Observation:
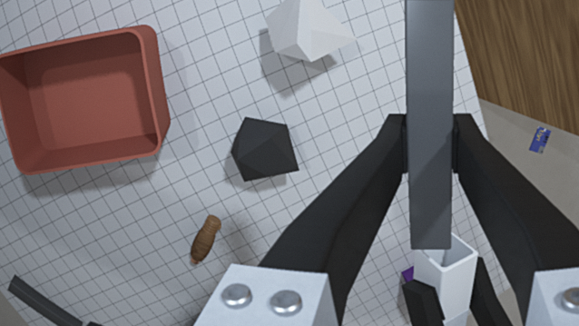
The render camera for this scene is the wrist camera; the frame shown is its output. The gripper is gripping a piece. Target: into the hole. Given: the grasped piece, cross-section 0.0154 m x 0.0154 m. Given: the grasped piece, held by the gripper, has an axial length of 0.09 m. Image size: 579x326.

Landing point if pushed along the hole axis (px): (429, 258)
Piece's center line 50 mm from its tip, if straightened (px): (439, 122)
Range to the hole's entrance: 17.5 cm
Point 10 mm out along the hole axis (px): (448, 231)
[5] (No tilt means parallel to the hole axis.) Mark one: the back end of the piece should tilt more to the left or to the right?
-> right
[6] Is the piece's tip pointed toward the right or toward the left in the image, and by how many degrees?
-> Toward the right, 4°
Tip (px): (430, 238)
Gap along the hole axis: 10.9 mm
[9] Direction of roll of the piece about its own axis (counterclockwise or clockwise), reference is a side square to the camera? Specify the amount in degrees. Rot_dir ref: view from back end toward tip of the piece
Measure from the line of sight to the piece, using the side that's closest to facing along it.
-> 0 deg
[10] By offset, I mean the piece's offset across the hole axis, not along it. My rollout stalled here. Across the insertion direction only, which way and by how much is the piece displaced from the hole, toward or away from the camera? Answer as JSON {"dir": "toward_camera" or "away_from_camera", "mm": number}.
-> {"dir": "toward_camera", "mm": 6.3}
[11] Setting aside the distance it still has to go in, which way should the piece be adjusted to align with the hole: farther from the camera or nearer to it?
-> Farther
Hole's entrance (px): (446, 249)
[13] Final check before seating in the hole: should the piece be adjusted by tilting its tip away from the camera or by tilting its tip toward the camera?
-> It should be adjusted by tilting its tip 4° away from the camera.
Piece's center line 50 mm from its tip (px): (429, 118)
